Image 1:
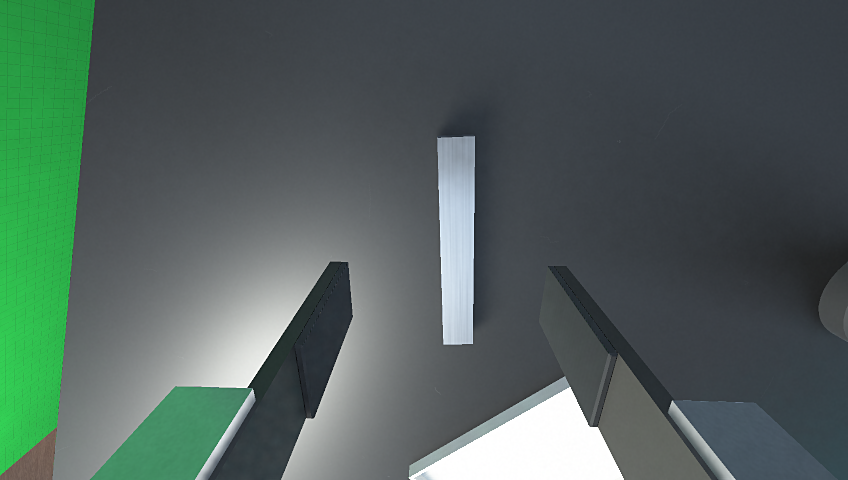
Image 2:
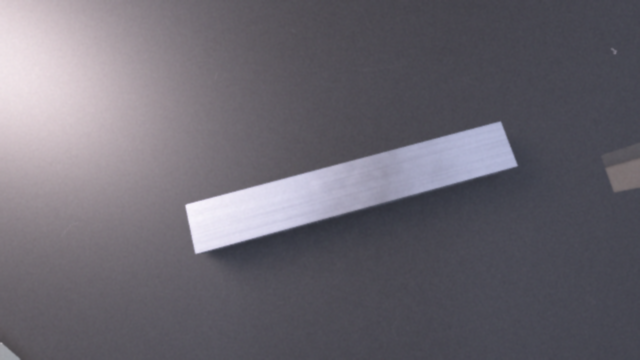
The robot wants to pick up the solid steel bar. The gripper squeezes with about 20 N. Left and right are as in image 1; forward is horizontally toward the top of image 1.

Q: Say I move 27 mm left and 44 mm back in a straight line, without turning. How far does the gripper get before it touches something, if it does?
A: All the way
